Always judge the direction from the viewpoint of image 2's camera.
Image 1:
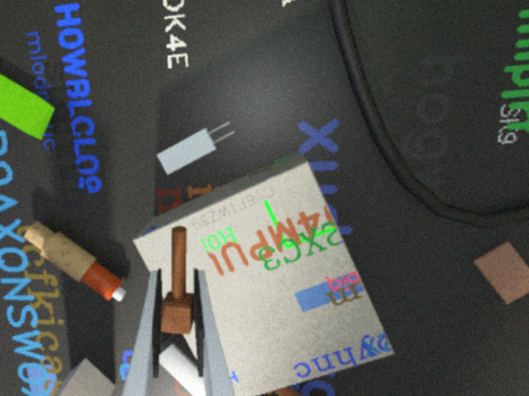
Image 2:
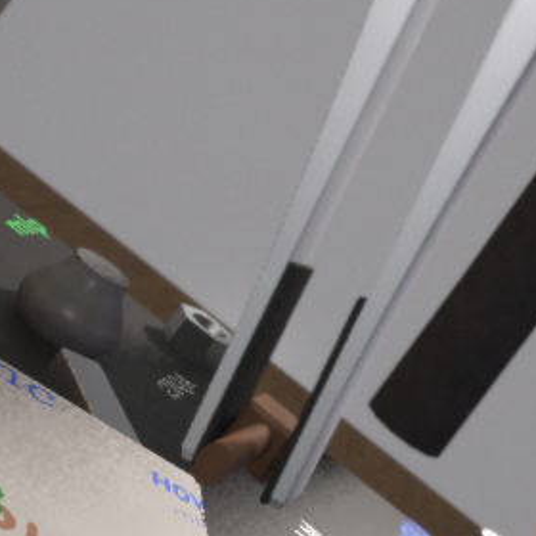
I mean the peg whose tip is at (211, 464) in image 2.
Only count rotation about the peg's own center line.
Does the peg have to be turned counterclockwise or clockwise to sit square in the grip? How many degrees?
11.4° counterclockwise

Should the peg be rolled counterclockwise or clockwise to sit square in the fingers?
counterclockwise

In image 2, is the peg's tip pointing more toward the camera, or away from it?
toward
